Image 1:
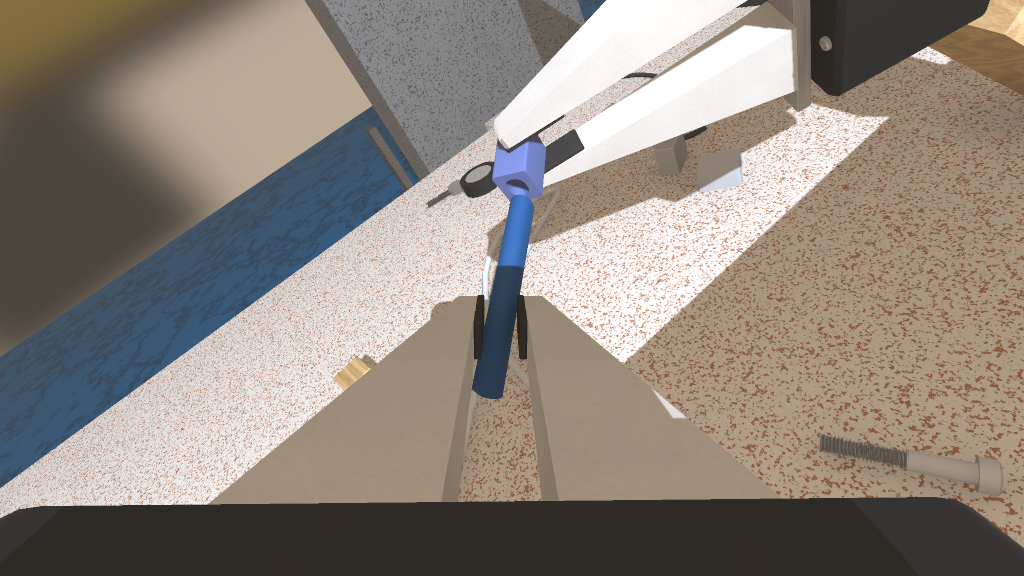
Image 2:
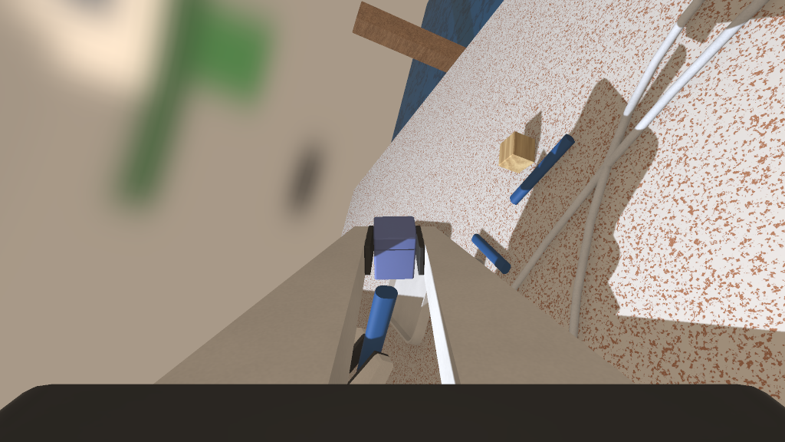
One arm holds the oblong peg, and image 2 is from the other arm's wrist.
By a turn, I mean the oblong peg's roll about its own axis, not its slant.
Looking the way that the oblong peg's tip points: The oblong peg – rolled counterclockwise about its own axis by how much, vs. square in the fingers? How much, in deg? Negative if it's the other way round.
26

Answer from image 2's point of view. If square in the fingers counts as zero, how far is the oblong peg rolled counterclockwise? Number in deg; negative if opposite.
-26

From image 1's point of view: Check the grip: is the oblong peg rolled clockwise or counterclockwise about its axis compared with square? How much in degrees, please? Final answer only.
26 degrees counterclockwise

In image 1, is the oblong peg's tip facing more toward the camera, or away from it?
Away
